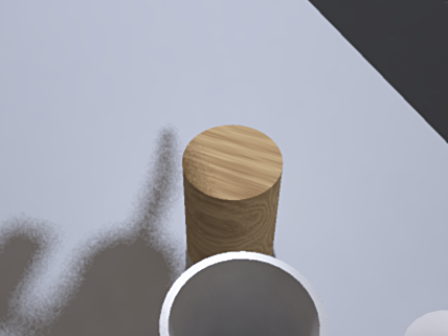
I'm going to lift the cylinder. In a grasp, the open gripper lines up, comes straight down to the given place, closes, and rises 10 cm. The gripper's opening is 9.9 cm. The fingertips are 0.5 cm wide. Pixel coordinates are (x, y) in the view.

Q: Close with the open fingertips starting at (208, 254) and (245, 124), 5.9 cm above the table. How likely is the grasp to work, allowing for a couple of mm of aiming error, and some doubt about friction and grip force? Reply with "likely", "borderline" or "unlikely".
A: likely
